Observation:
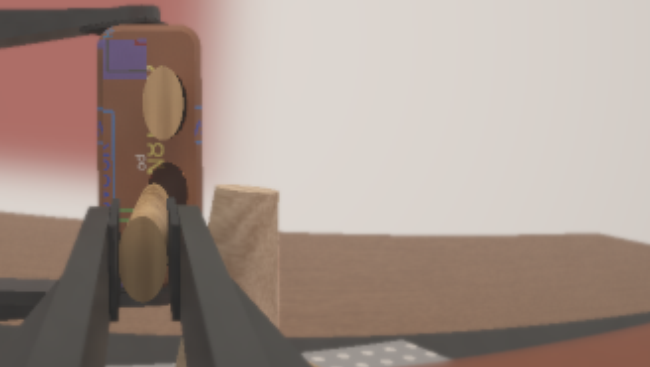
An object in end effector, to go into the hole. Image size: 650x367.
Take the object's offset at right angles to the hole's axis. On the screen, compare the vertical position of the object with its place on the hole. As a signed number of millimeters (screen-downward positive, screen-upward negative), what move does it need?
-4 mm
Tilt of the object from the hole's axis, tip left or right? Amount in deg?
0 deg
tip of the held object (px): (154, 214)
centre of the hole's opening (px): (167, 196)
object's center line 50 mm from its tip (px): (145, 247)
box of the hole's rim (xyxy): [147, 163, 187, 228]
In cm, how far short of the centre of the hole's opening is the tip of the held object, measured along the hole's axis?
Unclear from nearly end-on: roughly 0.3 to 2.6 cm. A look from the side would help.
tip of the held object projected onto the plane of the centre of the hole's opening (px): (156, 208)
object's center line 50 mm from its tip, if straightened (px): (145, 247)
